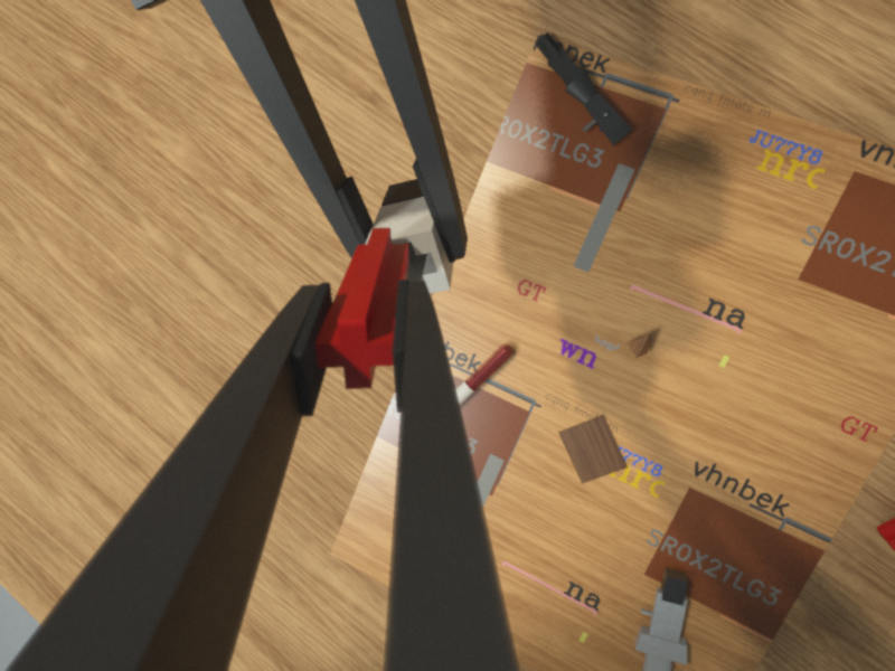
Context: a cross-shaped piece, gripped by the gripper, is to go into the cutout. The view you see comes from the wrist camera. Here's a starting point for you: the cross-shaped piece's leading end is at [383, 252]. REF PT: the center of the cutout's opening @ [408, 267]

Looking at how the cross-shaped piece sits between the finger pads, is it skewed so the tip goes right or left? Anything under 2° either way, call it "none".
none
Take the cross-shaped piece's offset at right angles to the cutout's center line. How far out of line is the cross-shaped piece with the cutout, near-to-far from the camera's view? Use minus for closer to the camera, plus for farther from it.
-6.7 mm
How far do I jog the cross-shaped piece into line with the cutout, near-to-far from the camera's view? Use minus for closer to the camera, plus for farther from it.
+6.7 mm
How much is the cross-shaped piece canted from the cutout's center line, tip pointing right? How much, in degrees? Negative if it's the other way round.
-2
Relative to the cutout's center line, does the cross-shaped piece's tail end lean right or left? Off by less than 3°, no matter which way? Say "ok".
ok
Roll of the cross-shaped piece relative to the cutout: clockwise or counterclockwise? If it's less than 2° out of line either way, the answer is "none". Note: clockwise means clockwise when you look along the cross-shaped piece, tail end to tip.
Clockwise
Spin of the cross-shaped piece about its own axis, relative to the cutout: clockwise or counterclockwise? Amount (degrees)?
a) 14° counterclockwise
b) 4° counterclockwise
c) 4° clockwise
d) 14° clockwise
d
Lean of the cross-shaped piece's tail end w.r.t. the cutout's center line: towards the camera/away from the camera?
Towards
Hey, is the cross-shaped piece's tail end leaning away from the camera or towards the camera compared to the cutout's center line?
Towards
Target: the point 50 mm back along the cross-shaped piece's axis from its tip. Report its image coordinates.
[367, 309]
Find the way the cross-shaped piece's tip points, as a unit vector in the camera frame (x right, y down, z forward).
[-0.02, -0.42, 0.91]
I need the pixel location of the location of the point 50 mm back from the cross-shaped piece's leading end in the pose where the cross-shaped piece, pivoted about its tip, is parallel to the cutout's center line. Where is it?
[352, 343]
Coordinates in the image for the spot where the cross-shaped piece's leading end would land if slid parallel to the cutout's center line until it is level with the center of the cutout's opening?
[386, 243]
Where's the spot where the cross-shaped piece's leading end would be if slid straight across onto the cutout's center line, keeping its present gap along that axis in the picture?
[406, 277]
